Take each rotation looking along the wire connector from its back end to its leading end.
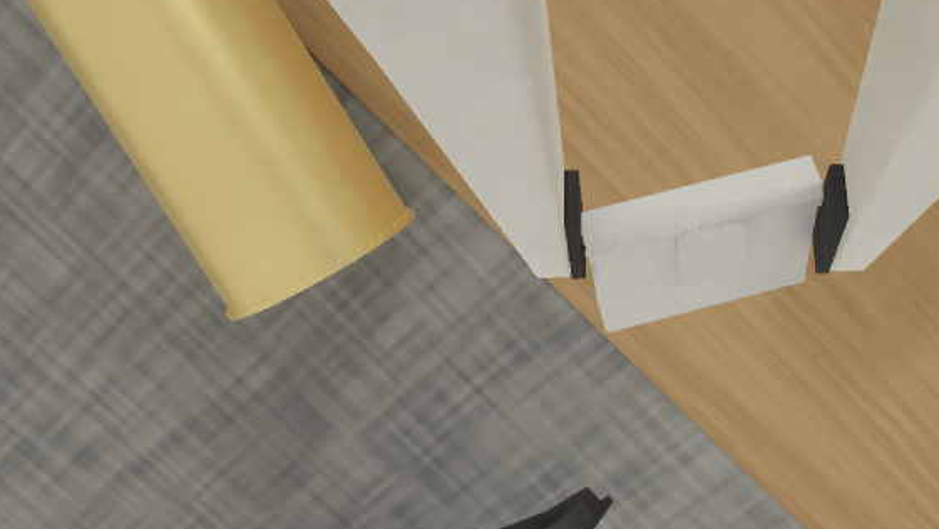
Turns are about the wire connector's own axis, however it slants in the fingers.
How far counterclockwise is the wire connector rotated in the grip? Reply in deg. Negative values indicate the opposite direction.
14
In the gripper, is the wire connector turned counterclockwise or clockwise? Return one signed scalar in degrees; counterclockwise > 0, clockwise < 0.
14
